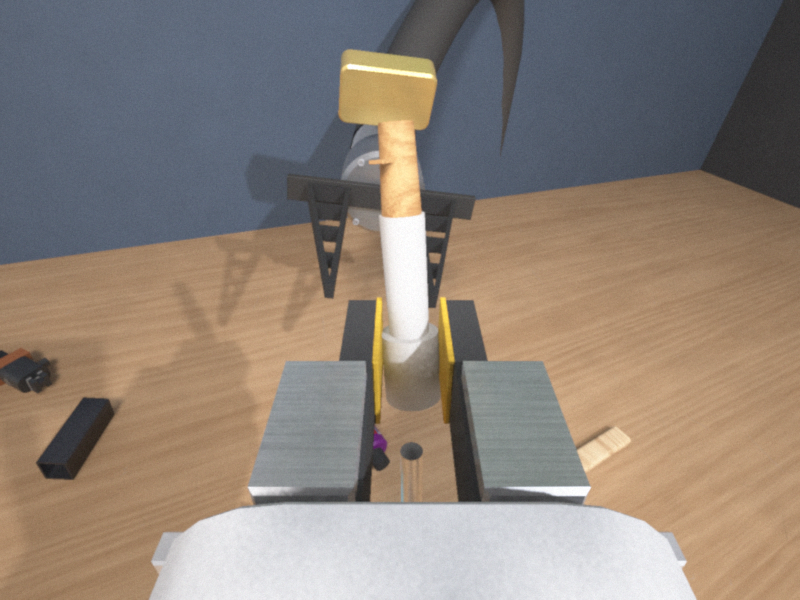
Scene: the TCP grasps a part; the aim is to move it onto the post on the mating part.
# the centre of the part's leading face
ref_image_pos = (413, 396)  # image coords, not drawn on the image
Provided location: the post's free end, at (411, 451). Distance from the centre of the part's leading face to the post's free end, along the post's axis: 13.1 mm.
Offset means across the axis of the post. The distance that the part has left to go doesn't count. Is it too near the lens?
No
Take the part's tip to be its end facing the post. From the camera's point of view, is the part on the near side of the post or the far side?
The far side.
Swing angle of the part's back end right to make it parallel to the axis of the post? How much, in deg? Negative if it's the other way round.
3
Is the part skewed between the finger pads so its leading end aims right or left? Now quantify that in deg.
right, 4 degrees
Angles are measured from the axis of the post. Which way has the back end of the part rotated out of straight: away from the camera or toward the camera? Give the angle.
Away from the camera, 12°
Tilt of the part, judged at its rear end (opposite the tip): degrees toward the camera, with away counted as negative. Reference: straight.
-12°
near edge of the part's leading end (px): (413, 411)
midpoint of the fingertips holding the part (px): (410, 326)
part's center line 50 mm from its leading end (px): (403, 238)
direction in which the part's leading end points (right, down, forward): [0.07, 0.94, 0.33]
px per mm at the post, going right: 3.2
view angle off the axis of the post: 40 degrees
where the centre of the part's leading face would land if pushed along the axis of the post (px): (413, 426)
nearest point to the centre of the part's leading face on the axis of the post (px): (411, 420)
